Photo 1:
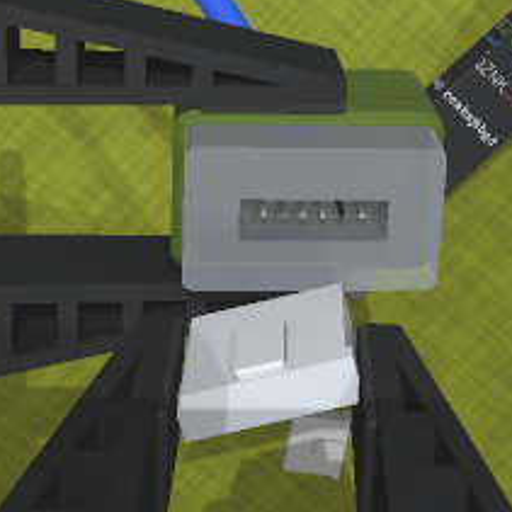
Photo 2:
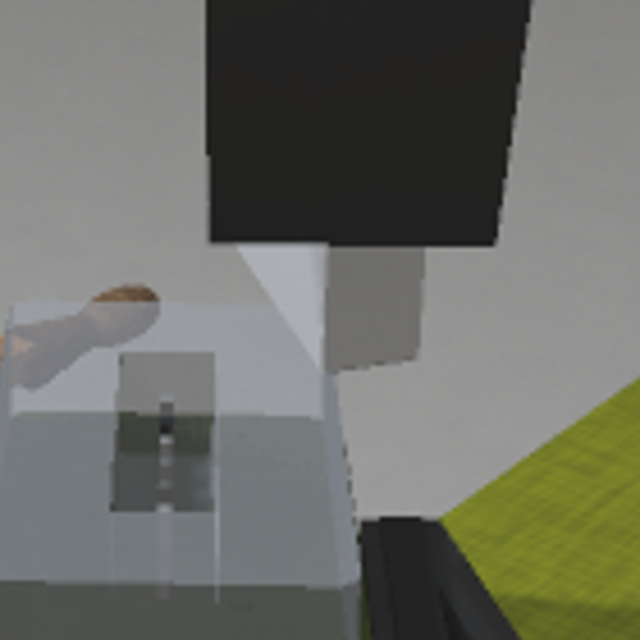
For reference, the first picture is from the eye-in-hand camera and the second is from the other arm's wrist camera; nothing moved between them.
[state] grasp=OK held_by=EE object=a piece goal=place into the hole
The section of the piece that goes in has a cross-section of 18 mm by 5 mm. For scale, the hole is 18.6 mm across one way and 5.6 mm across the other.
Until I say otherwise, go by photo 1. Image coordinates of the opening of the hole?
(313, 220)
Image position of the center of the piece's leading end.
(271, 317)
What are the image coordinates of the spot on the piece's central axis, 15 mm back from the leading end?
(268, 389)
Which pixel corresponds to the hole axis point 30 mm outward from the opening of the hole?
(342, 348)
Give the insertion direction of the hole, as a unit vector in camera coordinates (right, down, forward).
[-0.09, -0.28, 0.96]
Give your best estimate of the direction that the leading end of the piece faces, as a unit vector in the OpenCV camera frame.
[0.00, -0.28, 0.96]
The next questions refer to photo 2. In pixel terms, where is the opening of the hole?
(166, 426)
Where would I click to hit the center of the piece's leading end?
(306, 281)
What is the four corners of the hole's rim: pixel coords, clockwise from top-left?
(120, 351), (215, 352), (219, 512), (110, 510)
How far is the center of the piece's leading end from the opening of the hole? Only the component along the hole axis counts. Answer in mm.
11.4 mm
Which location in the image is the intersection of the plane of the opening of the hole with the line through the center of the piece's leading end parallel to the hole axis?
(298, 480)
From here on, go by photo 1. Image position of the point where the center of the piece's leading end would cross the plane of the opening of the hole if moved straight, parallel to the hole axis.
(265, 271)
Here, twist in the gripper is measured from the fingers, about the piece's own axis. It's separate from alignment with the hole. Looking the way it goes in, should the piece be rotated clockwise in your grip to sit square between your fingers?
Yes
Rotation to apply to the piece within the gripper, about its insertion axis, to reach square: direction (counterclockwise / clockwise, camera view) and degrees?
clockwise, 17°
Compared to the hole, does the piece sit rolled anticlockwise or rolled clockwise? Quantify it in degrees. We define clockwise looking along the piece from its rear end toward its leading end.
Anticlockwise, 17°
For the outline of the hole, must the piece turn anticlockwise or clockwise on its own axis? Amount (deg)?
Clockwise, 17°
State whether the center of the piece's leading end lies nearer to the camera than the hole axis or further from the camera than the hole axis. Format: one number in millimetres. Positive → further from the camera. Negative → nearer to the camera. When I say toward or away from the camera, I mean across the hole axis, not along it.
5.8
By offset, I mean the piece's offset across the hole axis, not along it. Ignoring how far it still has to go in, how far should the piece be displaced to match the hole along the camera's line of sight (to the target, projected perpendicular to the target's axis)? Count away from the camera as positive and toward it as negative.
-5.8 mm
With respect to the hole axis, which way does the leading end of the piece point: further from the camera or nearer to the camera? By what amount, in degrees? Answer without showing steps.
Further, 1°
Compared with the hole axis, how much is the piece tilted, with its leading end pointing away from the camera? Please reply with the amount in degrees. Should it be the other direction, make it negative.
1
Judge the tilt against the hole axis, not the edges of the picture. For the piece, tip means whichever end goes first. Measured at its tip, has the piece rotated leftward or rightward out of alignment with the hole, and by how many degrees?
Rightward, 5°
